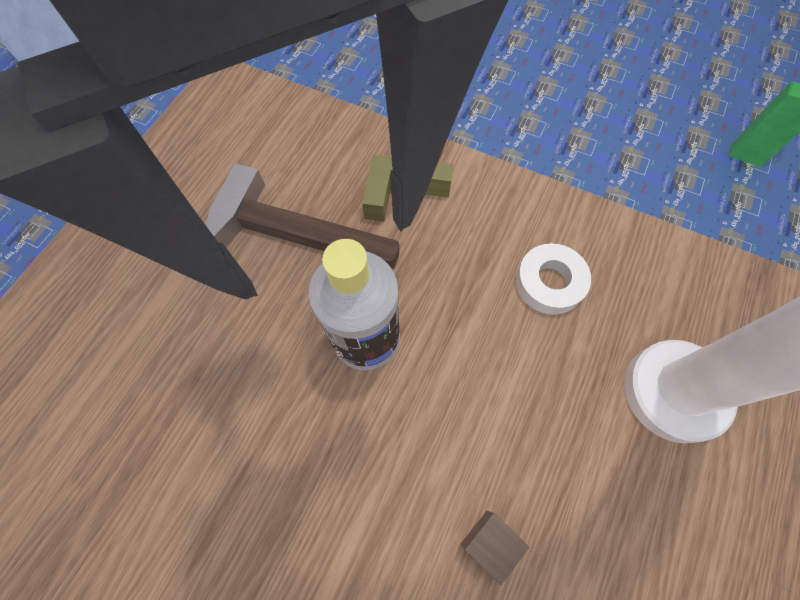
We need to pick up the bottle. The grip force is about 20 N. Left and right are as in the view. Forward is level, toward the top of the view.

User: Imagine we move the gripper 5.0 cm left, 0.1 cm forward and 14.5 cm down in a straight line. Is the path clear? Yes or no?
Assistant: No
